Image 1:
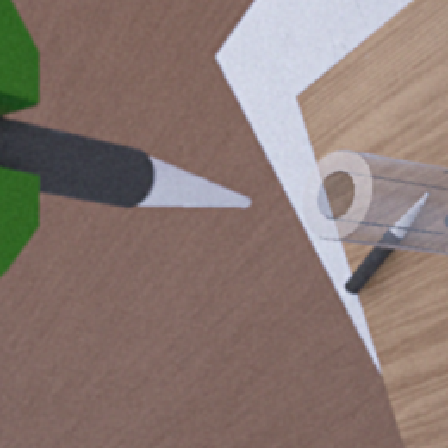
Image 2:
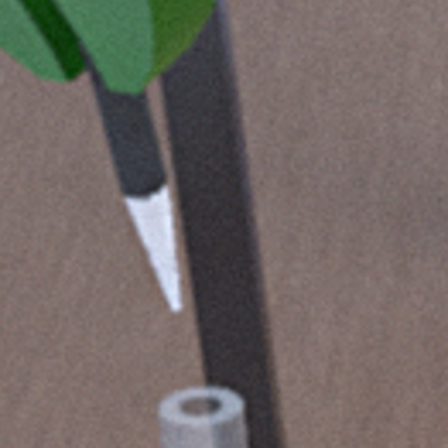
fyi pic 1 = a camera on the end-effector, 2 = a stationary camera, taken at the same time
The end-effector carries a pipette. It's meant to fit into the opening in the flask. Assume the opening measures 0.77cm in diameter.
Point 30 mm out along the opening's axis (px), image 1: [177, 171]
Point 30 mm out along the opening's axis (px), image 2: [187, 241]
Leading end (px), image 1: [246, 202]
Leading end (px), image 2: [176, 307]
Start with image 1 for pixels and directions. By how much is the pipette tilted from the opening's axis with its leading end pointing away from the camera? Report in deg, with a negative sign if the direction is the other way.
12.3
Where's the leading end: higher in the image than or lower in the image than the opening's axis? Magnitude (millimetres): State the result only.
Lower, 3.0 mm
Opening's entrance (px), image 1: [335, 195]
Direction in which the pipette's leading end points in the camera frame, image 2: [0.14, 0.73, 0.67]
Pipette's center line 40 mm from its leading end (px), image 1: [42, 160]
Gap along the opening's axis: 17.6 mm
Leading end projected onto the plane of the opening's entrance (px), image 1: [336, 215]
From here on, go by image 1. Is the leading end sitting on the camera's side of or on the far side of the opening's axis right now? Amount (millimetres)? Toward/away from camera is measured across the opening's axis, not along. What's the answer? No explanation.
Camera's side, 1.0 mm
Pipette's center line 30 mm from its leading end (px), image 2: [136, 153]
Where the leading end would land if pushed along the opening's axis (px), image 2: [184, 402]
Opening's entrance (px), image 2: [200, 406]
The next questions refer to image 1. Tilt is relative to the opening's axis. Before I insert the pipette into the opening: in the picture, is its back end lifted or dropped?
Lifted
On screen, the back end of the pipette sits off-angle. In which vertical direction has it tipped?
Up
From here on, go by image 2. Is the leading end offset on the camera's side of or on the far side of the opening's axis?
Far side
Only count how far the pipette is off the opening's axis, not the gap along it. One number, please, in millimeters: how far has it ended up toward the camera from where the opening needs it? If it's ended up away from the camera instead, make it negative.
-1.8 mm
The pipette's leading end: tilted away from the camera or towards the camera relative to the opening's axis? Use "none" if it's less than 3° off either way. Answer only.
Away
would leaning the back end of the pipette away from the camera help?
yes
